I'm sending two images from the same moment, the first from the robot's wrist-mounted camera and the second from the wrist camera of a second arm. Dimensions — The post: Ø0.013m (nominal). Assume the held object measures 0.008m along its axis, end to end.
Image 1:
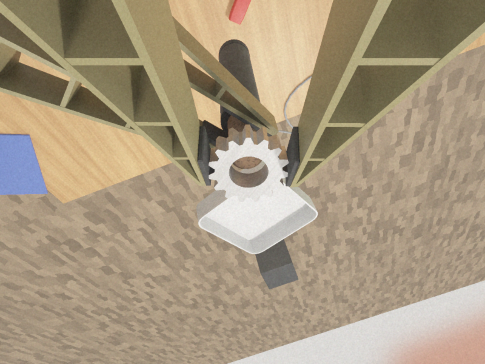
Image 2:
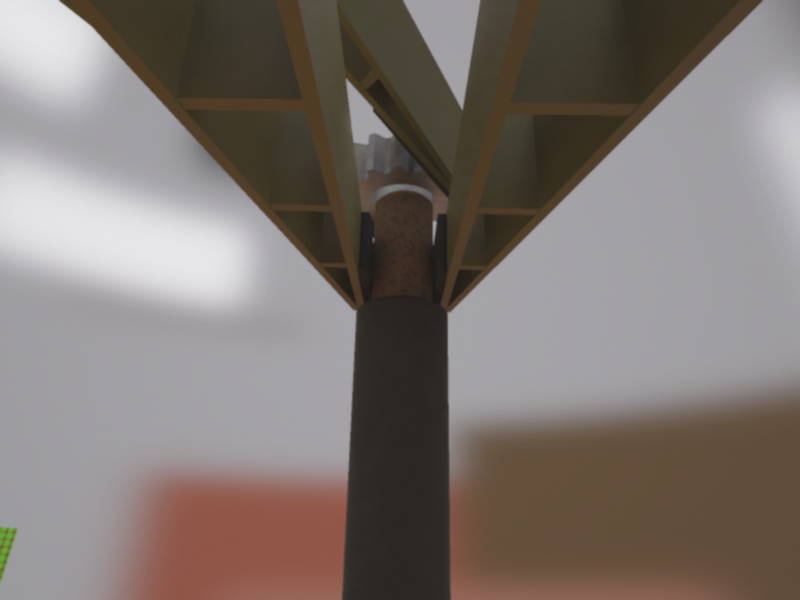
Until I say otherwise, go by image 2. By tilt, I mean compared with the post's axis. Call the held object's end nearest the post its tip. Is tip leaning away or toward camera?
away

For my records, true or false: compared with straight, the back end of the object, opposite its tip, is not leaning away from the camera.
True

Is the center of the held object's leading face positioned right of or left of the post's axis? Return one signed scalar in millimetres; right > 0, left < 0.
0

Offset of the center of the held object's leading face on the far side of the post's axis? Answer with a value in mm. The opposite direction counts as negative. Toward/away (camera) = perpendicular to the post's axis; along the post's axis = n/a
0
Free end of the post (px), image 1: (246, 157)
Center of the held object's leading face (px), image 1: (247, 158)
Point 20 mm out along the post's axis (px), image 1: (251, 194)
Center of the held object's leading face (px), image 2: (403, 199)
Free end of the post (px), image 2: (404, 202)
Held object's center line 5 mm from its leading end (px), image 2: (403, 179)
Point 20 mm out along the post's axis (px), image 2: (405, 128)
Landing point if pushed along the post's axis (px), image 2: (403, 202)
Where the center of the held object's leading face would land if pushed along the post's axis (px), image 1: (247, 157)
